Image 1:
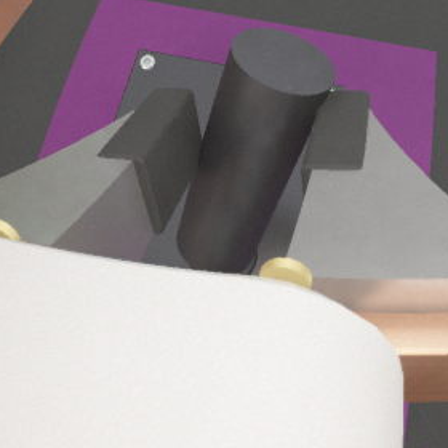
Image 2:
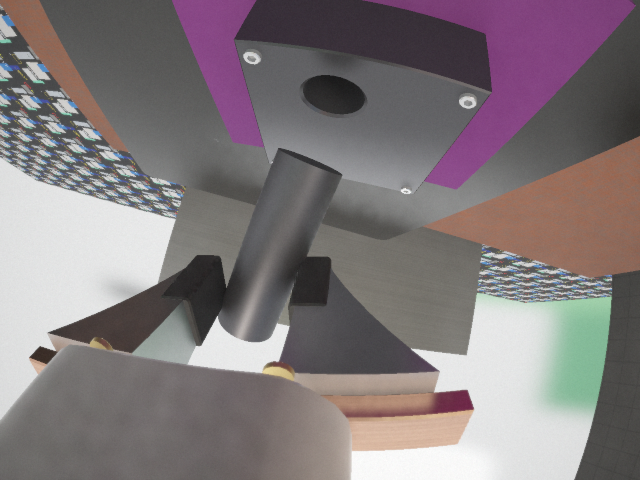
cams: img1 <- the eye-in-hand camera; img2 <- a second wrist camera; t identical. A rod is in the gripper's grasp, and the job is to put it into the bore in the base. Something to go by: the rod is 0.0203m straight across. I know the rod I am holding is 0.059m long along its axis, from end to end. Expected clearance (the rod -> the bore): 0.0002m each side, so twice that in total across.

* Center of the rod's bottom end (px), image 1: (215, 243)
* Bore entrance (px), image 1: (220, 252)
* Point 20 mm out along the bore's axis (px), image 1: (212, 241)
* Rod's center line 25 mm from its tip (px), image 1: (238, 180)
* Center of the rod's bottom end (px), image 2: (310, 161)
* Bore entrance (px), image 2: (332, 98)
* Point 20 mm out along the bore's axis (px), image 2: (319, 149)
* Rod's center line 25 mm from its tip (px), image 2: (279, 236)
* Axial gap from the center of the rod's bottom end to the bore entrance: 25 mm
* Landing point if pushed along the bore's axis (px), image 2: (328, 95)
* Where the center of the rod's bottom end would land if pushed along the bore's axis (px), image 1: (224, 257)
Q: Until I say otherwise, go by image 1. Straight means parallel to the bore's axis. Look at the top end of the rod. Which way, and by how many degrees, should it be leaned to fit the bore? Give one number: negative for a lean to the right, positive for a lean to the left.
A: +15°
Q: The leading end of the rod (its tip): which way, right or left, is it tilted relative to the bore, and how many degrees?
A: Left, 15°
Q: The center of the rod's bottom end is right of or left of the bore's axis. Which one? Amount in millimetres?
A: 1 mm right
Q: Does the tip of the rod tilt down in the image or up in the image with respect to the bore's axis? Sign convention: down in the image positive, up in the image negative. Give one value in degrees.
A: 27
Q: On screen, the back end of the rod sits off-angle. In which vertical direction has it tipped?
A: Up
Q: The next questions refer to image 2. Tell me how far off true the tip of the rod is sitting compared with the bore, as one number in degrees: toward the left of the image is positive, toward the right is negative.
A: -9°
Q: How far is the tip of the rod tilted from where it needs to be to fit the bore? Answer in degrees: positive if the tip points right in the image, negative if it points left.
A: +9°
